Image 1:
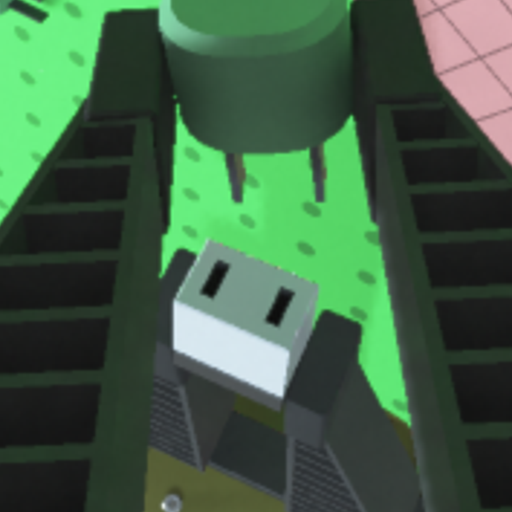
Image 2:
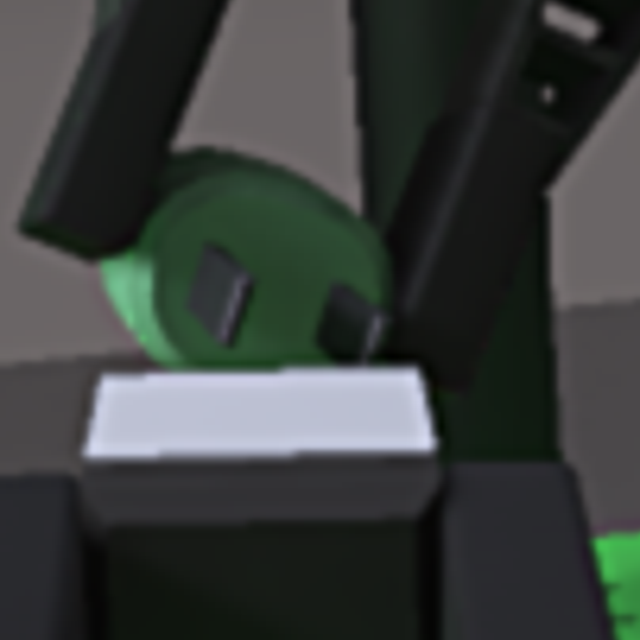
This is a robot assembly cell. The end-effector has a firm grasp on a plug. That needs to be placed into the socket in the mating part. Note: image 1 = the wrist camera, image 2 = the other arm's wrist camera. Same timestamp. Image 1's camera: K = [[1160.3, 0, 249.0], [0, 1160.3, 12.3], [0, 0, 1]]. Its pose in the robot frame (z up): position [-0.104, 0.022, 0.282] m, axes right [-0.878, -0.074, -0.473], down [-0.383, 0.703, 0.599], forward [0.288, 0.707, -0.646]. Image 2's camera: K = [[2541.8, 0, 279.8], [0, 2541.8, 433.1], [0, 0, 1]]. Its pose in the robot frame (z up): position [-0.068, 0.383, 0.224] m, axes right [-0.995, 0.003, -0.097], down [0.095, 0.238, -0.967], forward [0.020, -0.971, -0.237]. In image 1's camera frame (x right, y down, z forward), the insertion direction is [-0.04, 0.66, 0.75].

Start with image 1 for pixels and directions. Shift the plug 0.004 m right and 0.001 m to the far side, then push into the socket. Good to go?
Not yet. That move goes the wrong way. Tilt the plug's rear end 10° right and 7° to the near side, pivoting on its tip. Roll it 20° clockwise, as seen from its rear end. Shift the plug 0.004 m left and 0.001 m to the far side. Then slide it straight in.
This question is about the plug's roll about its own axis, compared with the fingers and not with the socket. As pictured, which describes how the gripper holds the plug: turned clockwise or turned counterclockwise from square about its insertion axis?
It's held turned clockwise from square.
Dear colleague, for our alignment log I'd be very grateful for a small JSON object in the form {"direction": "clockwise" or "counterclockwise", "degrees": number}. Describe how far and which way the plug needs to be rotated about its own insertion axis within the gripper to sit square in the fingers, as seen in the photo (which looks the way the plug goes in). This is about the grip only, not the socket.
{"direction": "counterclockwise", "degrees": 6}
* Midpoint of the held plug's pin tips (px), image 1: (280, 188)
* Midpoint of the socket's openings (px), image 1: (247, 292)
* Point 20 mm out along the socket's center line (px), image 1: (252, 235)
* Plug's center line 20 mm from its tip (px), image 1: (266, 98)
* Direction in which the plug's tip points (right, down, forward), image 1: [0.11, 0.75, 0.65]
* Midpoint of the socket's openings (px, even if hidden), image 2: (262, 468)
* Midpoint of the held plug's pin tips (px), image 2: (307, 332)
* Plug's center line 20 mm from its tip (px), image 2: (261, 289)
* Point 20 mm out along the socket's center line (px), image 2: (261, 389)
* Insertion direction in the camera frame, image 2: [0.01, 0.30, -0.95]
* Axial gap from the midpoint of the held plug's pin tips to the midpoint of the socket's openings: 0.037 m
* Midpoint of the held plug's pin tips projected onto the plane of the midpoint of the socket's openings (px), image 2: (317, 466)
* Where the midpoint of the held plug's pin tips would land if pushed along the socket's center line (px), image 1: (267, 301)
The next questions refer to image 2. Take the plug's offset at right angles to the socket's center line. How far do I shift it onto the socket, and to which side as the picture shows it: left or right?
4 mm to the left
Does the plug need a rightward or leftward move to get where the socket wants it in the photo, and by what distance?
Leftward, 4 mm
